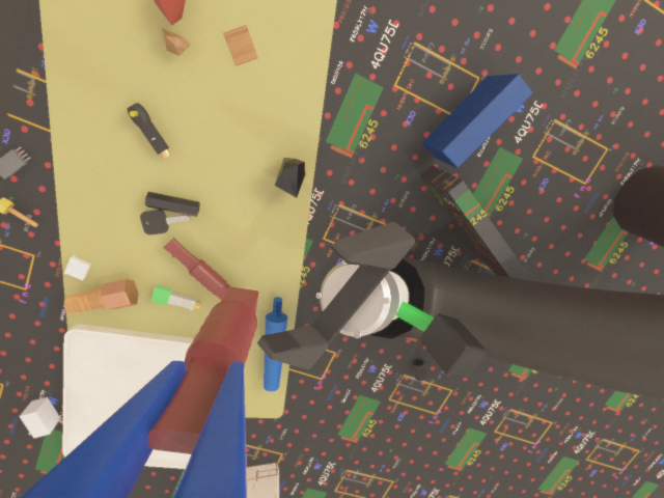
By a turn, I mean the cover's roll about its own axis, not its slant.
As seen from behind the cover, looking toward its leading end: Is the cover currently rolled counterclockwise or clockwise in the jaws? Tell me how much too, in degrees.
9 degrees clockwise
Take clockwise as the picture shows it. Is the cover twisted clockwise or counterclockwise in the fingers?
Clockwise
